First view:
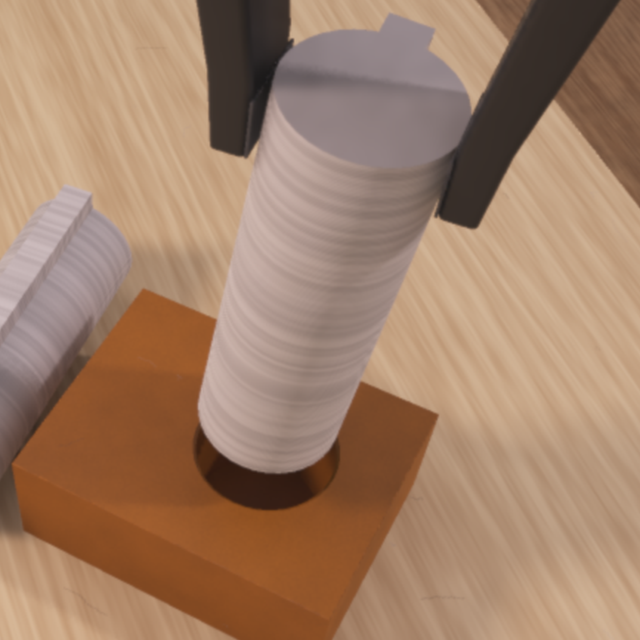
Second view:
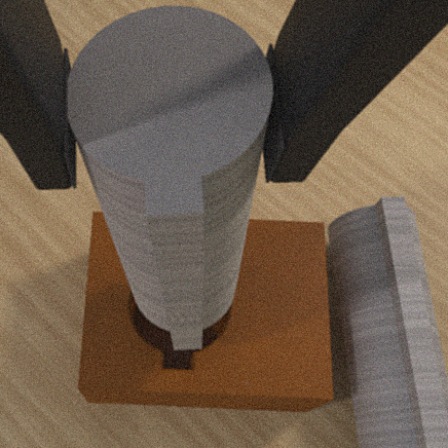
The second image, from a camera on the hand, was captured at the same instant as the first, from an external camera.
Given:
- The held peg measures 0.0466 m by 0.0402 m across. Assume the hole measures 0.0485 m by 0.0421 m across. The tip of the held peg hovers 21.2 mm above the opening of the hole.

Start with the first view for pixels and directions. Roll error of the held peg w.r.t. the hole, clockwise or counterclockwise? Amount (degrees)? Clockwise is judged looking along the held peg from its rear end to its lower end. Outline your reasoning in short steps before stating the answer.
Across its lower end, its midline runs from (204, 385) to (334, 440)
Matched to the hole, that would run from (206, 380) to (331, 444)
So it's rolled about 5° counterclockwise
Answer: counterclockwise, 5°
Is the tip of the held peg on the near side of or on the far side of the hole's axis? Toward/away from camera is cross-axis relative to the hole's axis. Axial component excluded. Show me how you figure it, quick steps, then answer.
The first view: lower end at (268, 412), hole at (266, 448)
The second view: lower end at (183, 282), hole at (179, 304)
Let g be the gap along the axis, d the offset away from the first view's camera, and s the offset to the right in the first view
s ≈ -0.9 mm
In the first view it looks 10.2 mm out along the axis: 0.56 g + 0.83 d = 10.2
In the second view it looks 8.8 mm out along the axis: 0.31 g - 0.84 d - 0.44 s = 8.8
Solving: g = 21.4 mm, d = -2.1 mm
Answer: near side
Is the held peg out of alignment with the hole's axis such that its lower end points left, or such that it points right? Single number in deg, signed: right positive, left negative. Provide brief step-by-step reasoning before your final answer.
Lower end at (268, 412)
50 mm back along its center line: (305, 300)
If it were straight, that would be at (286, 295)
The difference has a component of 19.3 px right
At about 4.07 px/mm, that's 19.3 / 4.07 = 4.7 mm
Its rear end leans asin(4.7 / 50) = 5° that way, so its lower end points left
Answer: -5
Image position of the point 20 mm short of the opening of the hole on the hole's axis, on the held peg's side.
(272, 409)
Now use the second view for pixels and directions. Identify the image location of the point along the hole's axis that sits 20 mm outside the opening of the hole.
(183, 289)
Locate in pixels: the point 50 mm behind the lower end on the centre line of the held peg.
(179, 228)
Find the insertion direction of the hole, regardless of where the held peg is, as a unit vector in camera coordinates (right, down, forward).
[-0.02, 0.30, 0.95]
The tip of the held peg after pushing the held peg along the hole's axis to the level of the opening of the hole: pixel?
(180, 300)
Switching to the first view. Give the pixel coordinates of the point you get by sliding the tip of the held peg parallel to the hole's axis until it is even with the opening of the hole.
(262, 453)
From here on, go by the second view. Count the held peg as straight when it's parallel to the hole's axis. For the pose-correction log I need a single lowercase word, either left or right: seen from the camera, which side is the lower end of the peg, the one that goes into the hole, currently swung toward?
right
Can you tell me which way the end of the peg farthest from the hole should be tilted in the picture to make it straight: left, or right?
Right
